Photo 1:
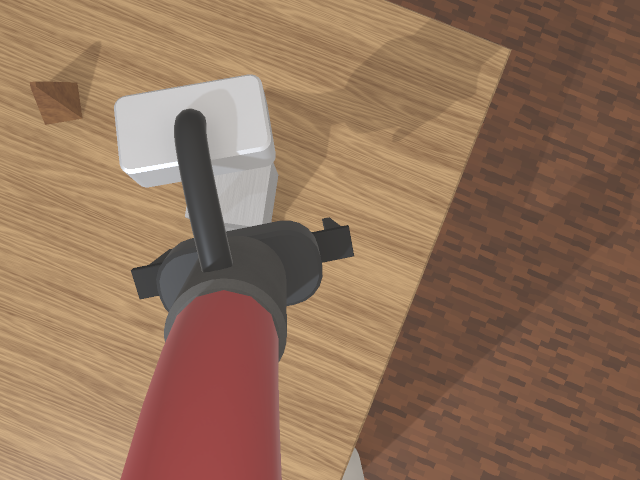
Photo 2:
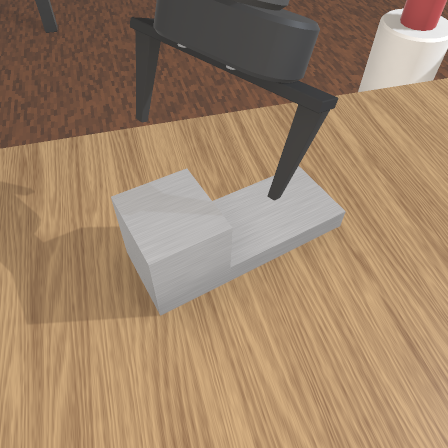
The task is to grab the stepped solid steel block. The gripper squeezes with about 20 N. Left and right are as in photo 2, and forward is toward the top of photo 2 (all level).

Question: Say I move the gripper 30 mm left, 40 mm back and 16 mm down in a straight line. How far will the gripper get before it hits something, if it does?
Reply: All the way
